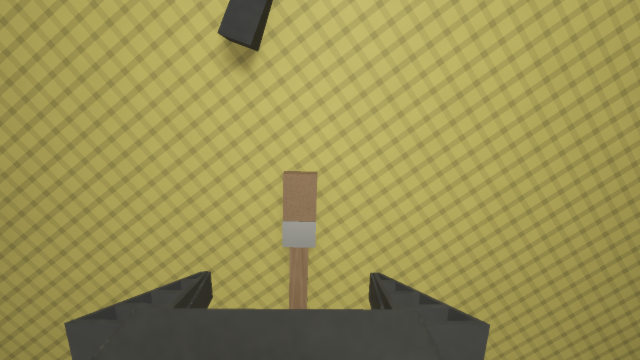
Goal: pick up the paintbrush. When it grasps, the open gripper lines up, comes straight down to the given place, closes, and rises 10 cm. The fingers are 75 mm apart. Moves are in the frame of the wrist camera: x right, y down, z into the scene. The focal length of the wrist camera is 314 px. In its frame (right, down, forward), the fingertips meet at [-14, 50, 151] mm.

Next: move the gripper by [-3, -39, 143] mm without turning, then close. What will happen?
It's held firmly, and lifts cleanly.

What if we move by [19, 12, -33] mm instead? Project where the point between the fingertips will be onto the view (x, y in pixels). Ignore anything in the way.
[334, 345]

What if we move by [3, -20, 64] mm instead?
[303, 223]

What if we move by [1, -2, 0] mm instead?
[293, 281]

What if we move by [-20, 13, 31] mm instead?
[261, 289]
